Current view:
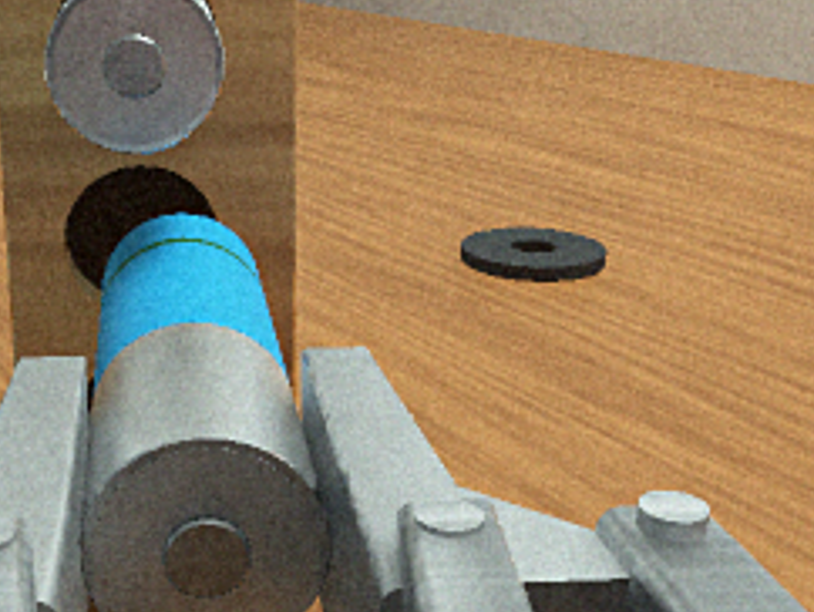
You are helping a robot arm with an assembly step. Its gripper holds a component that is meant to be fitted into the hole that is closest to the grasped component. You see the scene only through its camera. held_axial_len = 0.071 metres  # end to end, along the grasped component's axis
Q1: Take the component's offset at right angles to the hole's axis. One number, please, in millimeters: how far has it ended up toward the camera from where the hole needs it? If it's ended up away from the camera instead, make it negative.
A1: -4.2 mm

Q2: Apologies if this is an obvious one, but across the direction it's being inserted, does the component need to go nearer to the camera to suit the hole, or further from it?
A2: nearer

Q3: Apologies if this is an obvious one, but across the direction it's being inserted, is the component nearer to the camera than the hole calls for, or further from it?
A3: further

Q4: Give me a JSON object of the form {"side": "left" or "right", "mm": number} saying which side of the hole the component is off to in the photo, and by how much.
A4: {"side": "right", "mm": 5.0}

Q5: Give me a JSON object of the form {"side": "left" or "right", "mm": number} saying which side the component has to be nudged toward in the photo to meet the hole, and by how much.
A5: {"side": "left", "mm": 5.0}

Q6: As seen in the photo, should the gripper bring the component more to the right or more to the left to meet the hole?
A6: It should bring it more to the left.
